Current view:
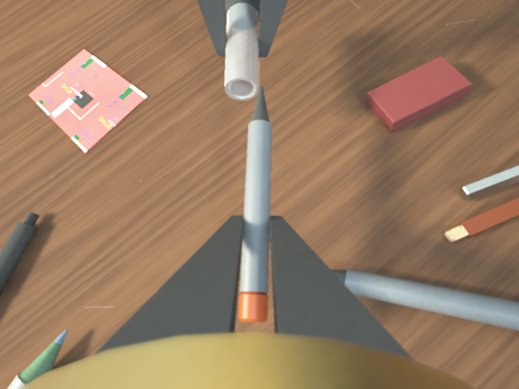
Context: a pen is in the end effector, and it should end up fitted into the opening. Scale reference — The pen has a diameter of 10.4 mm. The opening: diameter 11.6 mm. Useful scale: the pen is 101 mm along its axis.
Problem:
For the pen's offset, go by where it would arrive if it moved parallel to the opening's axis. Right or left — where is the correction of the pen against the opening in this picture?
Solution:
Left
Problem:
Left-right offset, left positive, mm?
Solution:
-9.1 mm
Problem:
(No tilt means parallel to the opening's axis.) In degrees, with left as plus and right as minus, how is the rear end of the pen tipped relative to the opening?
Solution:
+2°
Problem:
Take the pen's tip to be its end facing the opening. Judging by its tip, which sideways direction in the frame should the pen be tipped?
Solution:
Left
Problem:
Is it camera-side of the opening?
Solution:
Yes.
